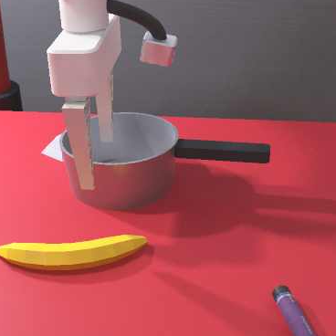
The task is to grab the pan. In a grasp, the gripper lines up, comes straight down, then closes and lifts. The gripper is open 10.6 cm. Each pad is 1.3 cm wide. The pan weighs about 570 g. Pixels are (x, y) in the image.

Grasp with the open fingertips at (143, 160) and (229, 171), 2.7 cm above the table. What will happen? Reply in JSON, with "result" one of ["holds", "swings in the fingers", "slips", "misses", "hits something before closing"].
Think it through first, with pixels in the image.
Way in: a finger hits the pan at (231, 144).
Answer: {"result": "hits something before closing"}
